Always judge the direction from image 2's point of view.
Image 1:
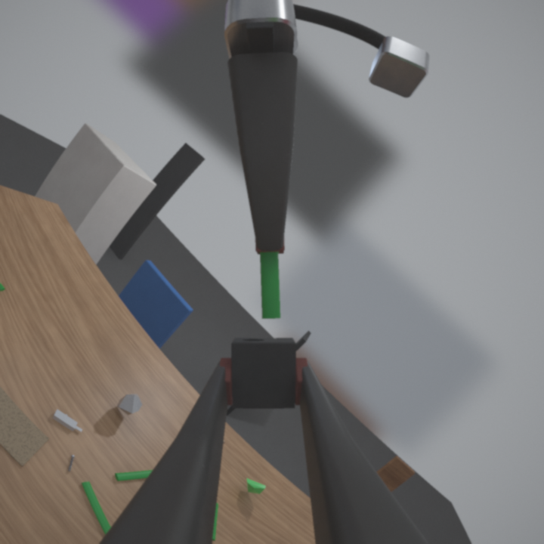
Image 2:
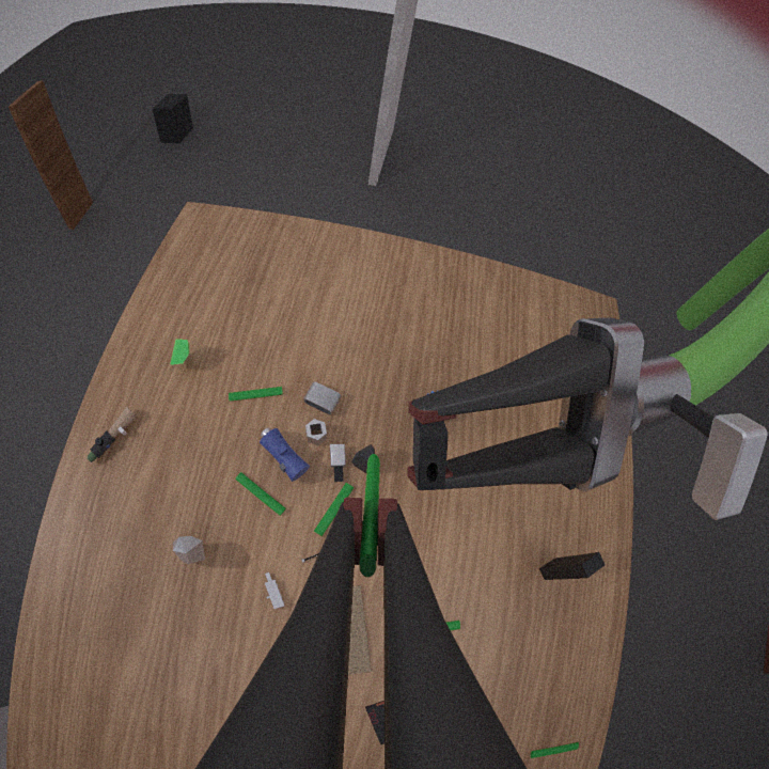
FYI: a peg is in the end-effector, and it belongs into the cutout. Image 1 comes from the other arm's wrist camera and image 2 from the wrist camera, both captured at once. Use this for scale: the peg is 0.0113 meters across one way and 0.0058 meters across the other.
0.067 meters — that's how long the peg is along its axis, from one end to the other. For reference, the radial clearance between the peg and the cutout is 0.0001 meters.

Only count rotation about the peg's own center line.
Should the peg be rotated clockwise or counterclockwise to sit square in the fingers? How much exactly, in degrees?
0°
